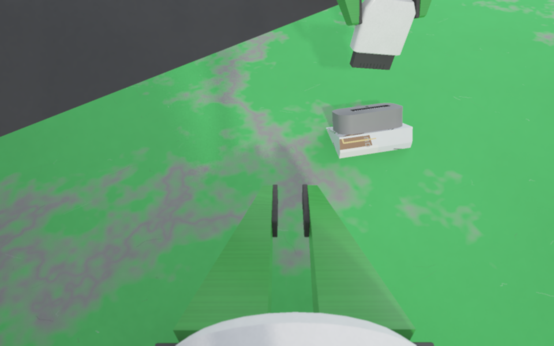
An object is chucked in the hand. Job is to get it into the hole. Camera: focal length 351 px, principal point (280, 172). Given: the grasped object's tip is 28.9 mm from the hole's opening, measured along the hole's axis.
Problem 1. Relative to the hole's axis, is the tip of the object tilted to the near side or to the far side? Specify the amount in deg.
18.3° to the far side
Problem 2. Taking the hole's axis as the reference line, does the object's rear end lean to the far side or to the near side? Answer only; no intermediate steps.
near side
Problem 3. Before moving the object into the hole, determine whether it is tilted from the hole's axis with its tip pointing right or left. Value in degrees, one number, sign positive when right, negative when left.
-18.0
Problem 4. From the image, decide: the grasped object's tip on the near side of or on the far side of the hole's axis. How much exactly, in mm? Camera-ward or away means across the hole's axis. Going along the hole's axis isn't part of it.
Unclear from this view: probably between 6 mm to the near side and 11 mm to the far side. I'd look again from closer, or from another side.
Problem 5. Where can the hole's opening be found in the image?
(370, 107)
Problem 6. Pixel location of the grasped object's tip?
(369, 67)
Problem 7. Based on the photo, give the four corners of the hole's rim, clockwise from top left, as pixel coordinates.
(349, 109), (387, 104), (391, 106), (352, 111)
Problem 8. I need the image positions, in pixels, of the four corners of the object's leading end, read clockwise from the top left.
(349, 63), (386, 66), (389, 70), (351, 67)
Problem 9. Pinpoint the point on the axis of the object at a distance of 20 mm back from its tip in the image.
(378, 39)
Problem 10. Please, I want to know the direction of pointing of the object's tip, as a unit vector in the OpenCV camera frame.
[-0.14, 0.74, 0.65]
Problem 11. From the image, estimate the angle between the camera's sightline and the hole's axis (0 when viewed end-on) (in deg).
79.3
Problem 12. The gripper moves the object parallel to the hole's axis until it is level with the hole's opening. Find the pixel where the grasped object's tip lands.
(370, 107)
